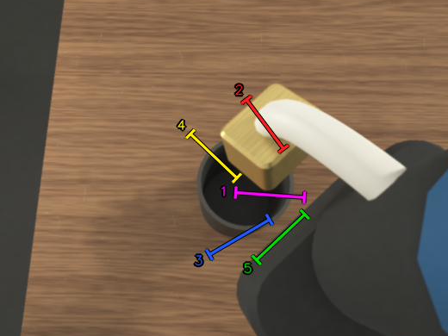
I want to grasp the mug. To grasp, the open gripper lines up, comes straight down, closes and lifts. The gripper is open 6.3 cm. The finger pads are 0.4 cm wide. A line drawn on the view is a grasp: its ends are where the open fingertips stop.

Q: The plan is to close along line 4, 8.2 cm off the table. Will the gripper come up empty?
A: No.
